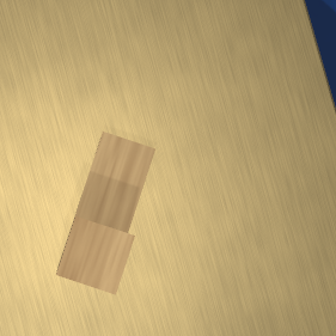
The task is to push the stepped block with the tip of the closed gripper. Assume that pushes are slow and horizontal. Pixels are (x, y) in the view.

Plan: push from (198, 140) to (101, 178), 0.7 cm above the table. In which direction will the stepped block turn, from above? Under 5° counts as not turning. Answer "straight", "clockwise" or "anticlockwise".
anticlockwise
